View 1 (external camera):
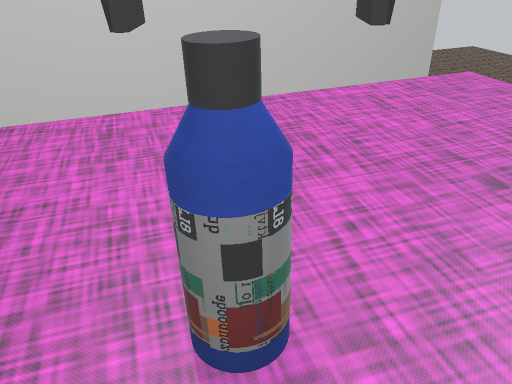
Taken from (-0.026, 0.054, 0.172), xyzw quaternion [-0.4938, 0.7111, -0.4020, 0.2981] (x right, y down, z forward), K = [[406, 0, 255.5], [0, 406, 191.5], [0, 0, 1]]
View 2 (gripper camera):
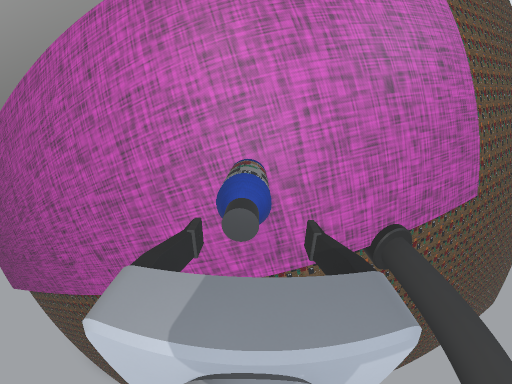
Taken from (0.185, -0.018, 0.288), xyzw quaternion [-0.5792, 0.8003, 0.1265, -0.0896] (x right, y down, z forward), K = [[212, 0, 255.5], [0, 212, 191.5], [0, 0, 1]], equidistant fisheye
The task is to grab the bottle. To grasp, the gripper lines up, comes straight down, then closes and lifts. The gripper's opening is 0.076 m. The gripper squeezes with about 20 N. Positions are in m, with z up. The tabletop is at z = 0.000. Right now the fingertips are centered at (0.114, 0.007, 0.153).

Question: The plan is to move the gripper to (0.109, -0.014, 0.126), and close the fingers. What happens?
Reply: A finger hits the bottle on the way in.

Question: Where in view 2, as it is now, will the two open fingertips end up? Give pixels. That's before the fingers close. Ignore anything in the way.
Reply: (235, 214) and (323, 215)
